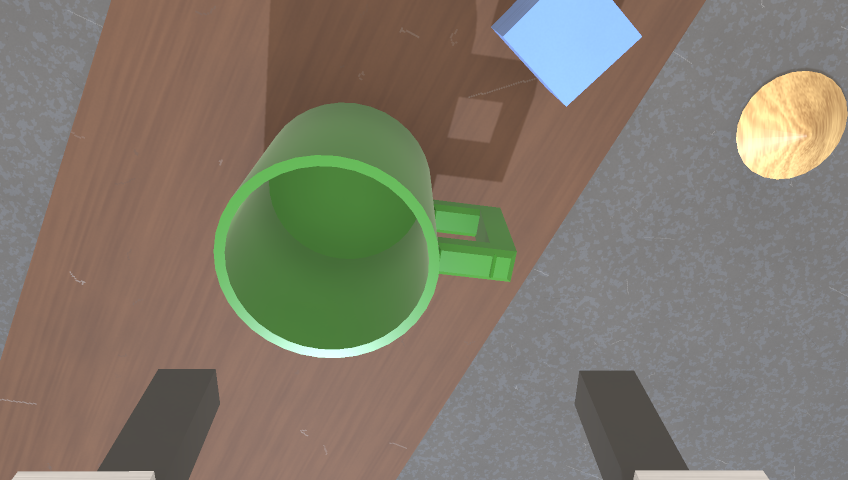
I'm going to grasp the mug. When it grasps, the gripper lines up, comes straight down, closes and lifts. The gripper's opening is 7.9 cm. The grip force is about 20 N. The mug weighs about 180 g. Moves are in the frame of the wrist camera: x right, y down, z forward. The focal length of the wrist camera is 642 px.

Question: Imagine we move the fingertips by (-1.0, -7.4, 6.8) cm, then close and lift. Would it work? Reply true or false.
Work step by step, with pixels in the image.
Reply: Open fingertips: (255, 110) and (495, 114)
Their height above the table: 5.6 cm
Way in: clear.
Between the pads: nothing. They close 0.4 cm to the side of it.
Answer: false

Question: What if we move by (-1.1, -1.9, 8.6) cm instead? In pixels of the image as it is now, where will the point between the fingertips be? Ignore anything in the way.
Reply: (378, 275)

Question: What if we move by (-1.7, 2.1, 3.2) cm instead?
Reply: (340, 432)

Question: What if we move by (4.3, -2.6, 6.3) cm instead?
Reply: (540, 259)

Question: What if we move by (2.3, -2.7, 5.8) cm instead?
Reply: (478, 256)

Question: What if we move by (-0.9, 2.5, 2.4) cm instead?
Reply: (368, 461)

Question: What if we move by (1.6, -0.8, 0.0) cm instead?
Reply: (472, 346)

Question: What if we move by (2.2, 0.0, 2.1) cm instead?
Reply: (487, 365)
